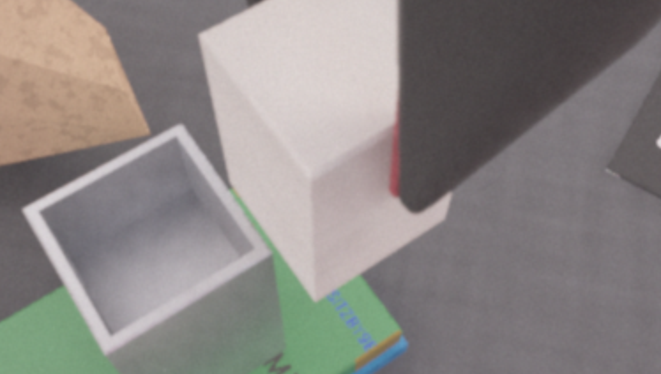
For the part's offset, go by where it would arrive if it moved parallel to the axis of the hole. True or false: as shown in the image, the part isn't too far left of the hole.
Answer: True
